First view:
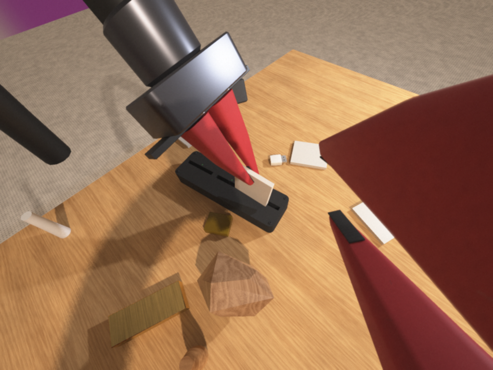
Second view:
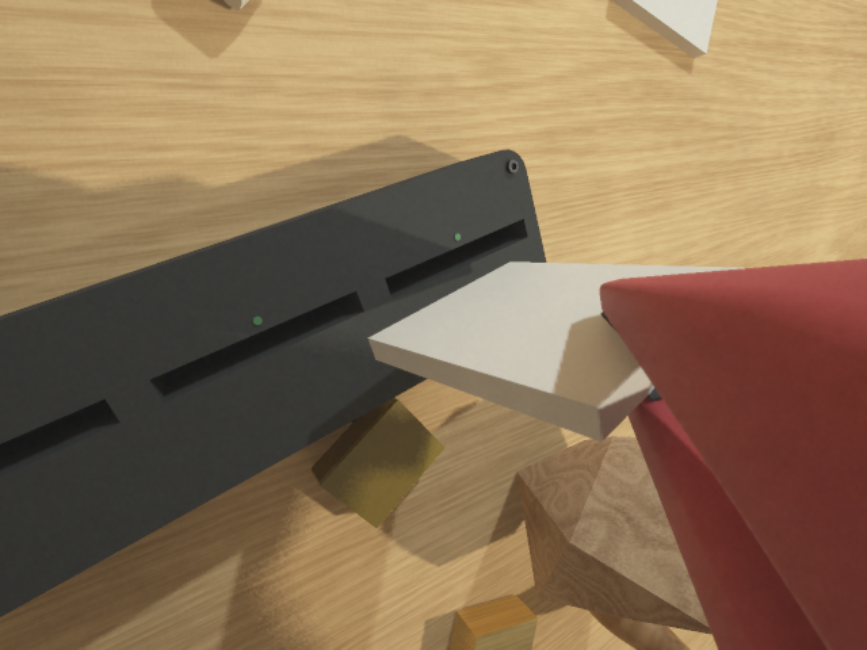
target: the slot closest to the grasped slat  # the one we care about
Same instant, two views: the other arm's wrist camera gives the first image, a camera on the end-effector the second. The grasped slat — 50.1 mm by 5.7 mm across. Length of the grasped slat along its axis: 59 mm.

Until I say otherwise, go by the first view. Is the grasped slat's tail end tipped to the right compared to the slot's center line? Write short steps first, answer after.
Leading end at (251,195)
50 mm back along its center line: (253,178)
If it were straight, that would be at (248,174)
The difference has a component of 4.5 px to the right
At about 0.85 px/mm, that's 4.5 / 0.85 = 5.3 mm
Its tail end leans asin(5.3 / 50) = 6° that way, so its leading end points to the left
Answer: Yes

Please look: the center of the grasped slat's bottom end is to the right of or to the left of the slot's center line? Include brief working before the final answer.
Leading end at (251,195), slot at (263,200)
Gap along the axis ≈ 12.6 mm
Pushed straight in, it lands at (251,199)
Its miss has a component of 12.0 px to the left
Scale that way ≈ 0.7 px/mm
Offset = 12.0 / 0.7 = 17.1 mm
Answer: Left

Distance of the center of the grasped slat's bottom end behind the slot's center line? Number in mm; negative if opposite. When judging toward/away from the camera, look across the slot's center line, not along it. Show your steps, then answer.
The first view: leading end at (251,195), slot at (263,200)
The second view: leading end at (449,305), slot at (462,256)
Let g be the gap along the axis, d the offset away from the first view's camera, and s the offset to the right in the first view
s ≈ -17.0 mm
In the first view it looks 7.2 mm out along the axis: 0.47 g + 0.88 d + 0.05 s = 7.2
In the second view it looks -2.6 mm out along the axis: 0.54 g - 0.71 d + 0.46 s = -2.6
Solving: g = 12.7 mm, d = 2.3 mm
Answer: 2.3

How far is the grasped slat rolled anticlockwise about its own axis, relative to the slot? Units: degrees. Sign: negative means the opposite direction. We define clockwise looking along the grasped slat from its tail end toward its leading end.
-1

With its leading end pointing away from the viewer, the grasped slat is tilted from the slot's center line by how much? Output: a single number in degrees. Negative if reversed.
6

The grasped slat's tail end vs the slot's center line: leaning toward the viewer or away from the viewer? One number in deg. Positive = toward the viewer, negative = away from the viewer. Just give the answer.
6

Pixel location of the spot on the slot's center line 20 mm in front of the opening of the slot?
(263,193)

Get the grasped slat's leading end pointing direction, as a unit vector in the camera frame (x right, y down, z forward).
[-0.04, 0.44, 0.89]

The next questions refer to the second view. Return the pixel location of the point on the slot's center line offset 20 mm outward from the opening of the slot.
(504,258)

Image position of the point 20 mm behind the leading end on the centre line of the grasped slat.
(505,313)

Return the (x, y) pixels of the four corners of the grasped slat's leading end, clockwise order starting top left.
(367,338), (509,261), (513,280), (375,359)

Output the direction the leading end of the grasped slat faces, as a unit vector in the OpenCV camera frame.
[-0.62, -0.13, 0.77]

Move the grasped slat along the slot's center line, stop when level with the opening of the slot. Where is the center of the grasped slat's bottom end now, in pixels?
(426,300)

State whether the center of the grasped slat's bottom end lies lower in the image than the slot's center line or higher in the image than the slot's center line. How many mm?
14.1 mm lower
